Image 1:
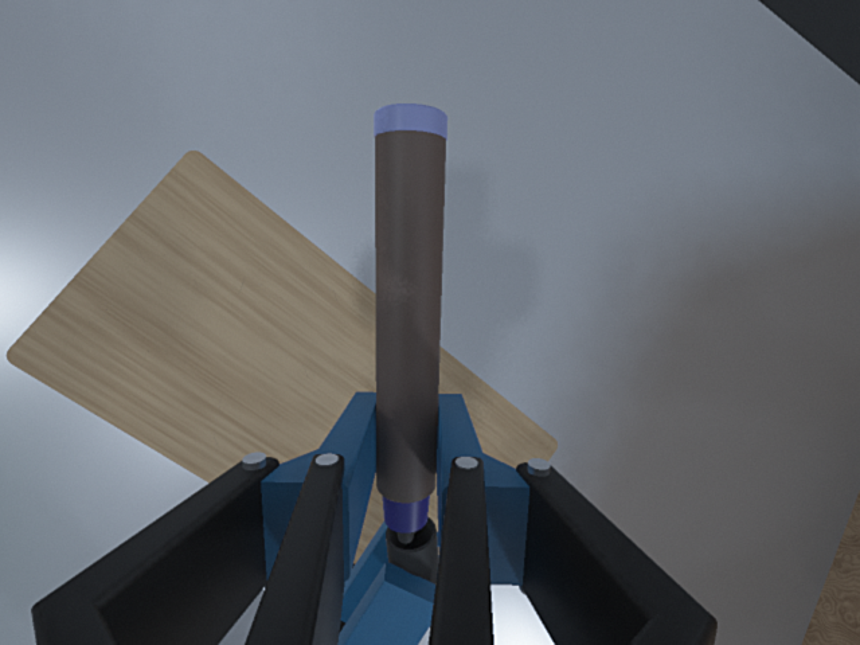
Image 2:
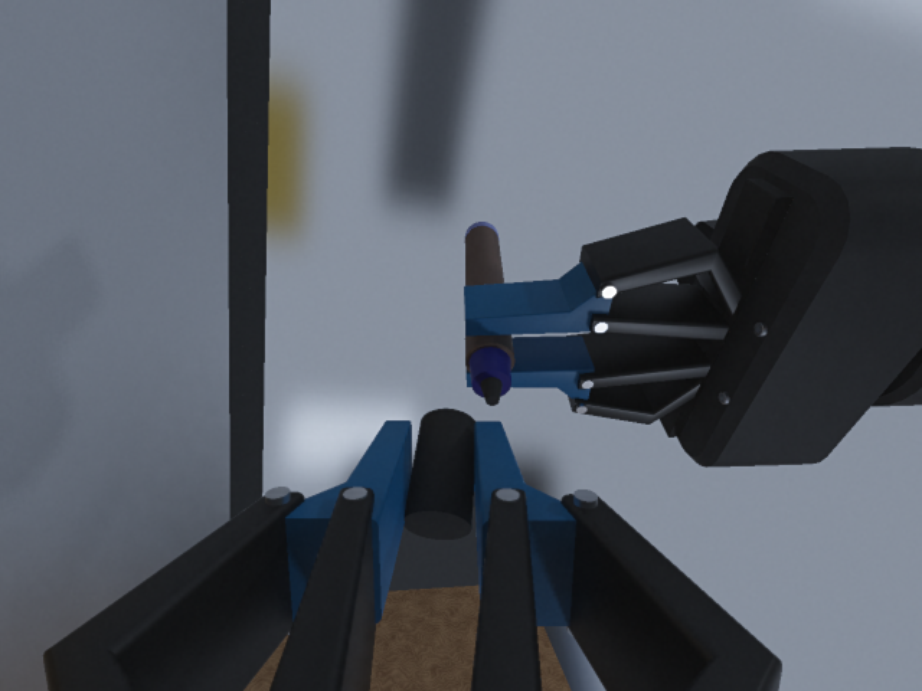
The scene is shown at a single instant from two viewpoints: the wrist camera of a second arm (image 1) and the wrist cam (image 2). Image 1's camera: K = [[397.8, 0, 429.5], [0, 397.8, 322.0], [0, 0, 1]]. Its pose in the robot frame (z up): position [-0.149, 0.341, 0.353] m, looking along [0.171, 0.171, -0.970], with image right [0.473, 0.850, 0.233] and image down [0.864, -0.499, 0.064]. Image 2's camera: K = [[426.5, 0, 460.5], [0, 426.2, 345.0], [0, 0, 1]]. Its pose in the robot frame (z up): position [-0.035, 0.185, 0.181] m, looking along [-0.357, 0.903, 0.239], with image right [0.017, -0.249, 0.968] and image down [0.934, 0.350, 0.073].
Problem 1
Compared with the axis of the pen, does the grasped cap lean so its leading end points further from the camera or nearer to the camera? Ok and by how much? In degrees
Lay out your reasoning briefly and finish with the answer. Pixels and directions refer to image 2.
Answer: If it were straight, the grasped cap would be seen about 50° from end-on
It's seen about 56° from end-on
Its tail end leans 56 - 50 = 6° further from the camera, so its leading end points nearer to the camera
=> Nearer, 6°

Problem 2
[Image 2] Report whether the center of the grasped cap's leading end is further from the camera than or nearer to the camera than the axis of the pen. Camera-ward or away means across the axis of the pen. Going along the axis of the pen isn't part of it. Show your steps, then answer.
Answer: Image 2: leading end at (449,425), pen at (492,401)
Image 1: leading end at (410,530), pen at (405,537)
Let g be the gap along the axis, d the offset away from image 2's camera, and s the offset to the right in image 2
s ≈ -14.7 mm
In image 2 it looks 7.1 mm out along the axis: 0.73 g + 0.68 d + 0.05 s = 7.1
In image 1 it looks 1.9 mm across the axis (right is positive): 1.0 d - 0.05 s = 1.9
Solving: g = 9.6 mm, d = 1.2 mm
=> Further

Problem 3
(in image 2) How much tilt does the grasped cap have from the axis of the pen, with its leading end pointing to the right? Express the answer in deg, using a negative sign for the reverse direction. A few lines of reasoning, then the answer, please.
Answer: Leading end at (449,425)
30 mm back along its center line: (438,514)
If it were straight, that would be at (445,510)
The difference has a component of 8.0 px to the left
At about 3.6 px/mm, that's 8.0 / 3.6 = 2.2 mm
Its tail end leans asin(2.2 / 30) = 4° that way, so its leading end points to the right
=> 4

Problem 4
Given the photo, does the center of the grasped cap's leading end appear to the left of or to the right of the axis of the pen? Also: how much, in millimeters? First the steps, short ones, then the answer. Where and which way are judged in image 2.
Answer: Leading end at (449,425), pen at (492,401)
Gap along the axis ≈ 9.5 mm
Pushed straight on, it lands at (449,403)
Its miss has a component of 42.6 px to the left
Scale that way ≈ 2.9 px/mm
Offset = 42.6 / 2.9 = 14.7 mm
=> Left, 14.7 mm
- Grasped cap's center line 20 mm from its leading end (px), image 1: (415,573)
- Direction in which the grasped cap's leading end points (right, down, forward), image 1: [-0.07, -0.96, -0.28]
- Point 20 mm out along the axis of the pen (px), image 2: (495,449)
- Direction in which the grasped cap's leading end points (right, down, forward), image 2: [0.08, -0.70, 0.71]
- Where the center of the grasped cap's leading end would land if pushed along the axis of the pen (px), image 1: (411,508)
